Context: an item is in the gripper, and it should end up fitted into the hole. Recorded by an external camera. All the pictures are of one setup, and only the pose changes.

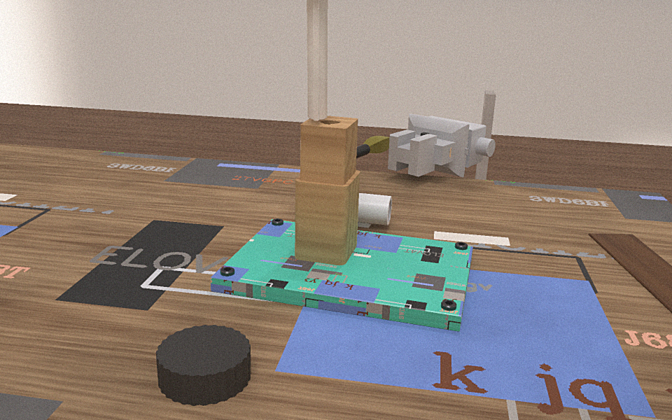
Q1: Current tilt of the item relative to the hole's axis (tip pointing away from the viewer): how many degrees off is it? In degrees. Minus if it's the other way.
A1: 5

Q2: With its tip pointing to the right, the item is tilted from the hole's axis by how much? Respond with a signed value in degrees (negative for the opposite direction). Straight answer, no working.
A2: 1

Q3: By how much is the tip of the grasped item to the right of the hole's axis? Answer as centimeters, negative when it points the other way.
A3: -0.55
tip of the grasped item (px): (317, 117)
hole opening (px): (330, 121)
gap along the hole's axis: 0.19 cm

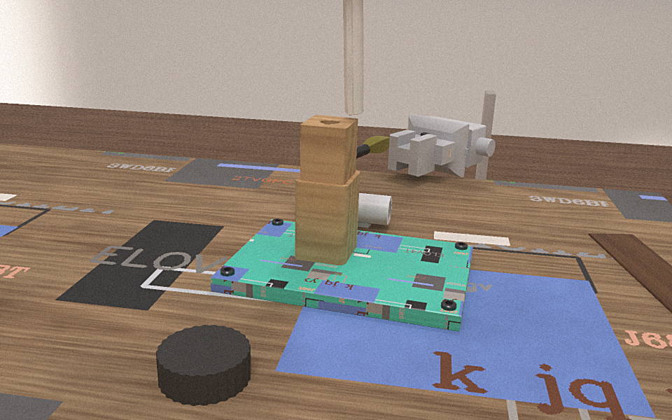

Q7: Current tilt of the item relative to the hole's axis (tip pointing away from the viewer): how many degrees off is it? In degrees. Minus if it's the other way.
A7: 6

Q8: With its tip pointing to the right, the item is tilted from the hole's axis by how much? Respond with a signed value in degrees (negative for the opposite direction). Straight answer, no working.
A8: 3

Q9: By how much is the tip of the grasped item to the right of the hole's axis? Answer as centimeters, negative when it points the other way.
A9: 1.06
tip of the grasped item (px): (354, 111)
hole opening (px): (330, 121)
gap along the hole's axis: 0.31 cm

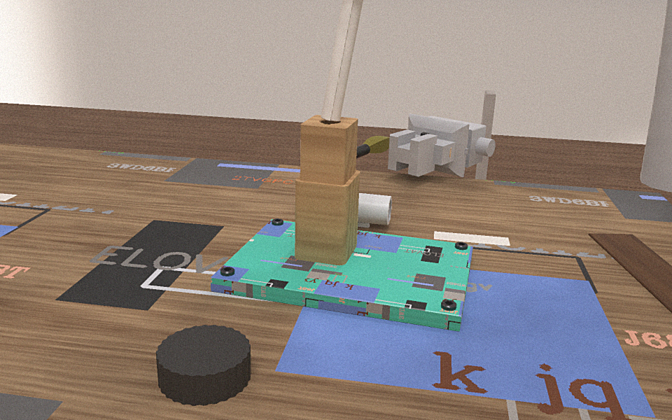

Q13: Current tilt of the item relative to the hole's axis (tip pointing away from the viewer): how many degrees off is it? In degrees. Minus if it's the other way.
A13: -5

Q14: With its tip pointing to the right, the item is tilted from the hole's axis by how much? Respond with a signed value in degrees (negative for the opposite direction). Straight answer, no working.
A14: -9

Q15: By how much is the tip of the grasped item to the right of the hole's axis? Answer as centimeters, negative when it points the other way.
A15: 0.00
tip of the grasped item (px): (330, 119)
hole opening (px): (330, 121)
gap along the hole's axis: 0.09 cm

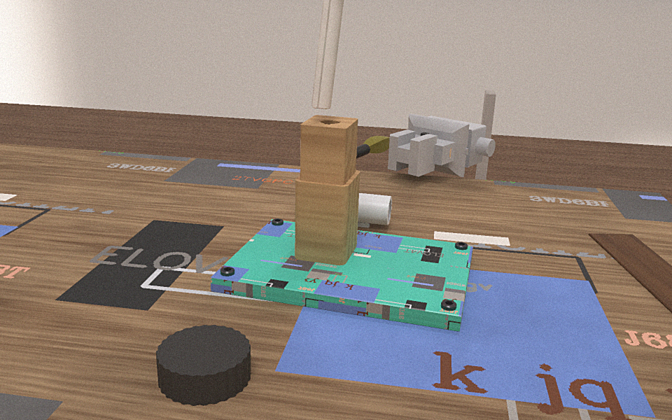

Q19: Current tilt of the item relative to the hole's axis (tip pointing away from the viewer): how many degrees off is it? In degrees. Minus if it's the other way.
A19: -1

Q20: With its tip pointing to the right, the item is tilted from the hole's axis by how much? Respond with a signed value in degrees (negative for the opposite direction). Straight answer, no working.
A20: -5

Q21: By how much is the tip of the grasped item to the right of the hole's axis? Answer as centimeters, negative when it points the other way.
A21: -0.41
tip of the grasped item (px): (320, 107)
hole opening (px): (330, 121)
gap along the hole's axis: 0.64 cm

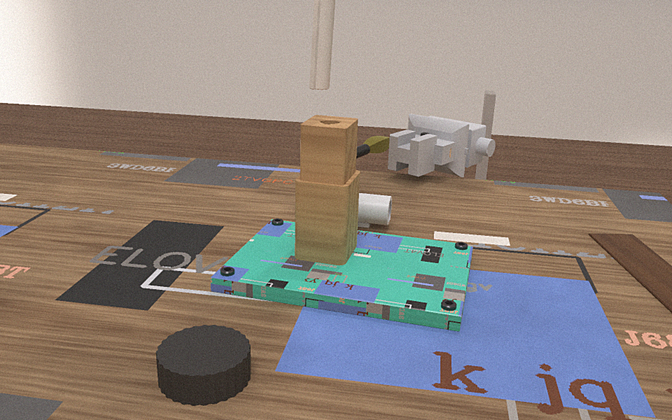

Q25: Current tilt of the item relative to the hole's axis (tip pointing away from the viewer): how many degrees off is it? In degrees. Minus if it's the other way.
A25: 3

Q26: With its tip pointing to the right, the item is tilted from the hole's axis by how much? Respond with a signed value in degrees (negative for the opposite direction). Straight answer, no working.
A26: -2

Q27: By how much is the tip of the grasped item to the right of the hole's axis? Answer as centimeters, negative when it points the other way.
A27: -0.49
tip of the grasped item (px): (319, 87)
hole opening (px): (330, 121)
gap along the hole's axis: 1.35 cm

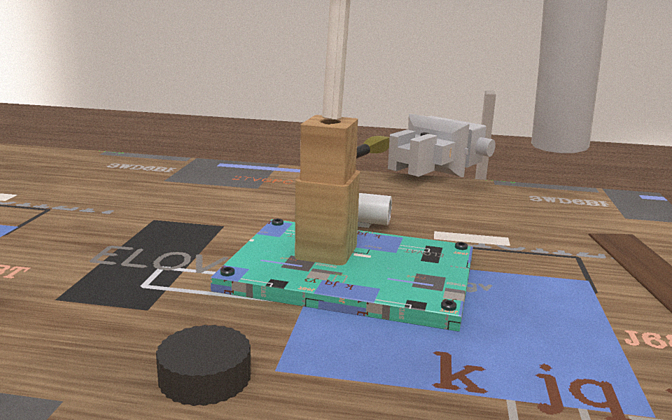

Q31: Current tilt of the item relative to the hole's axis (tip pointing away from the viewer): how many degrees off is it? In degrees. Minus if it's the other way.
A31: -2

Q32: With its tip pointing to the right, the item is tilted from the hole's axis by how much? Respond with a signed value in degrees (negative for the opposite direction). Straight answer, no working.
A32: -3

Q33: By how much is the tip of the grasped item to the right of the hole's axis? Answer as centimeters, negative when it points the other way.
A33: 0.07
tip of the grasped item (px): (331, 117)
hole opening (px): (330, 121)
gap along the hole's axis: 0.15 cm

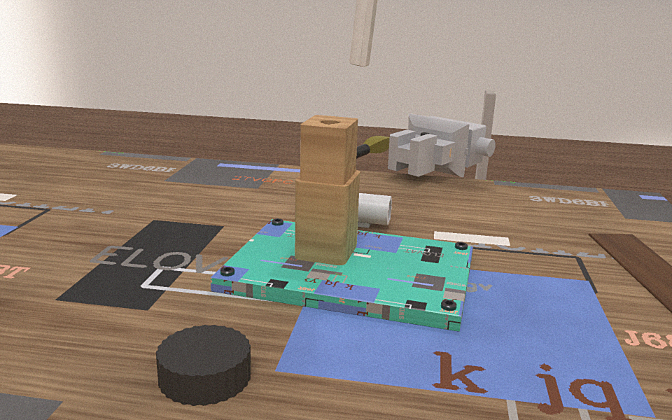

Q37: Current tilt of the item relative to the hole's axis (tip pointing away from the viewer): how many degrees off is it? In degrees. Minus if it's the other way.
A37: 5

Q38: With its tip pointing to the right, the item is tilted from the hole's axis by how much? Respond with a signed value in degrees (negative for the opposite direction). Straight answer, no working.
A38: -4

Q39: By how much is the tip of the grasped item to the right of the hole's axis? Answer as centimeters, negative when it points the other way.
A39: 1.17
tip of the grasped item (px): (359, 63)
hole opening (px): (330, 121)
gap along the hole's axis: 2.54 cm

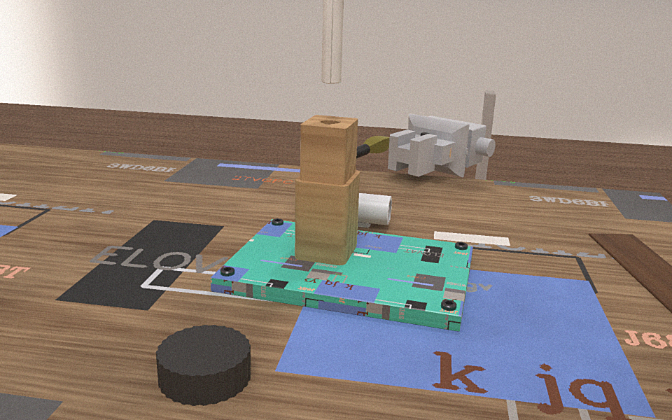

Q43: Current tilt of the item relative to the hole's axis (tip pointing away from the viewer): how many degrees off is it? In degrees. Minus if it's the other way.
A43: 0

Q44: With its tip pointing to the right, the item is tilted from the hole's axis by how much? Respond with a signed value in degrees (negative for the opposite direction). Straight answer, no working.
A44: 0

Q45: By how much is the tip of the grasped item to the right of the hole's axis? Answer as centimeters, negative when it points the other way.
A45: 0.00
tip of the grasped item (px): (331, 82)
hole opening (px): (330, 121)
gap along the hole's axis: 1.72 cm
